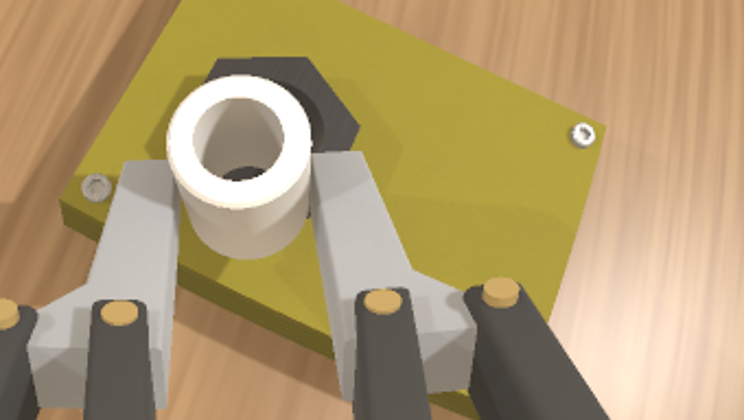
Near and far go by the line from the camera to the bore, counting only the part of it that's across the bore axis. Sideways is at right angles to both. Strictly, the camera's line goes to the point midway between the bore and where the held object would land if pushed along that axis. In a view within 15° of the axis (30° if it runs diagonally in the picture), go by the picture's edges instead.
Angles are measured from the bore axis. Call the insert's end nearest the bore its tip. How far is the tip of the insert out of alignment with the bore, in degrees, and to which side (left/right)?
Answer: 10 degrees, right
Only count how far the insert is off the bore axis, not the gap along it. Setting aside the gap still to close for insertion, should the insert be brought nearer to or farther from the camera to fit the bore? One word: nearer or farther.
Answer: farther
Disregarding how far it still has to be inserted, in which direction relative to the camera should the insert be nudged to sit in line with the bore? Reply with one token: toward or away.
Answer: away
